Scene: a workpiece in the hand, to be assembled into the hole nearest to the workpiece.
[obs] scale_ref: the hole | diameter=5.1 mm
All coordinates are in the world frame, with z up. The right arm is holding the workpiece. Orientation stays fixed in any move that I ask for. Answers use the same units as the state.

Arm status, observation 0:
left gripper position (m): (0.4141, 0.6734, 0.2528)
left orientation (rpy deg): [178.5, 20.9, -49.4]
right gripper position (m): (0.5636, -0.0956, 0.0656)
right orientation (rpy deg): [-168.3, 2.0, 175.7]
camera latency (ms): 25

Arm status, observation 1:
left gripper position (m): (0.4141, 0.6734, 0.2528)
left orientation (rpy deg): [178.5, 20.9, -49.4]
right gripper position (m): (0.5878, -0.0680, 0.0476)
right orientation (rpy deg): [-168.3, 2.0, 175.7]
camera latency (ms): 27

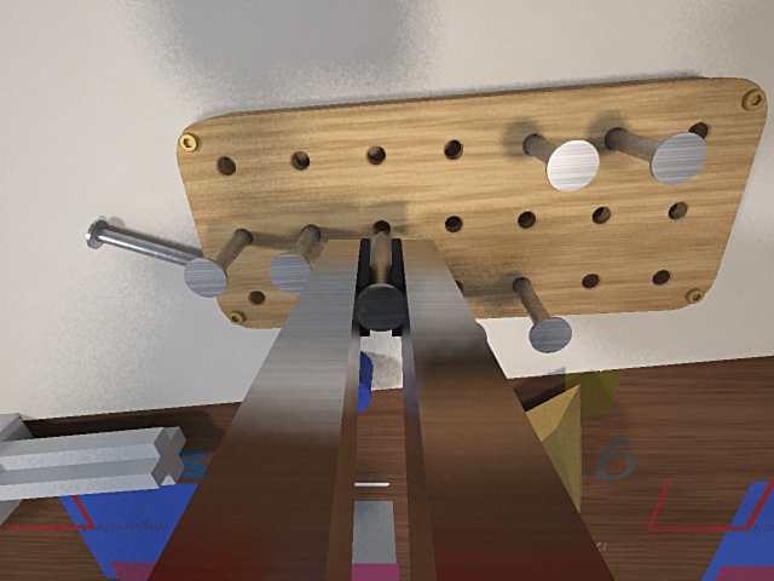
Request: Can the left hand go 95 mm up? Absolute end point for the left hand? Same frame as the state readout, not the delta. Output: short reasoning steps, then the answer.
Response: Now at (0.4141, 0.6734, 0.2528)
Move by (0.0000, 0.0000, 0.0950)
x: 0.4141 + 0.0000 = 0.4141
y: 0.6734 + 0.0000 = 0.6734
z: 0.2528 + 0.0950 = 0.3478
=> (0.4141, 0.6734, 0.3478)
